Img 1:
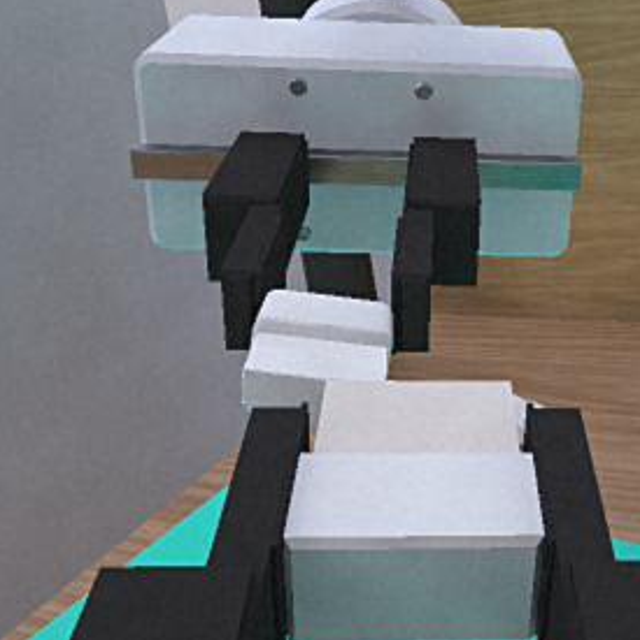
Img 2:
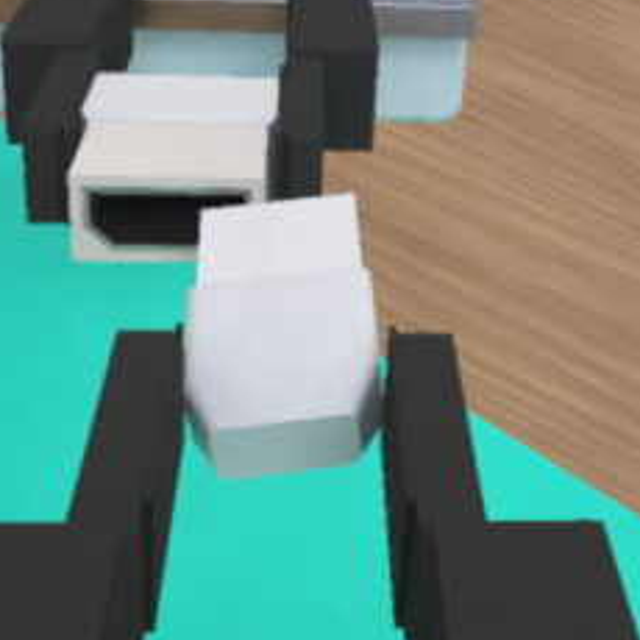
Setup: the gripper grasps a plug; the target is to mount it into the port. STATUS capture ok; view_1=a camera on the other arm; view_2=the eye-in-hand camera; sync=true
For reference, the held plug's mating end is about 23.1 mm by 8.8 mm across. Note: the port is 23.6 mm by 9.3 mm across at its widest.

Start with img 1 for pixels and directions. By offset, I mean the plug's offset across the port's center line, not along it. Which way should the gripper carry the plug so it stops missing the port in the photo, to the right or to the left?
It should carry it to the right.
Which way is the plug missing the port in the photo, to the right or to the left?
It's missing it to the left.
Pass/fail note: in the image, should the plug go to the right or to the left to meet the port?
To the right
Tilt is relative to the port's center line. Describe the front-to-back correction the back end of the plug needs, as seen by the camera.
Leaning toward the camera
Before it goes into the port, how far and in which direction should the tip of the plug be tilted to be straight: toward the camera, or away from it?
13° away from the camera
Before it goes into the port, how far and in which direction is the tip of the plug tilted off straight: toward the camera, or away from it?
13° toward the camera
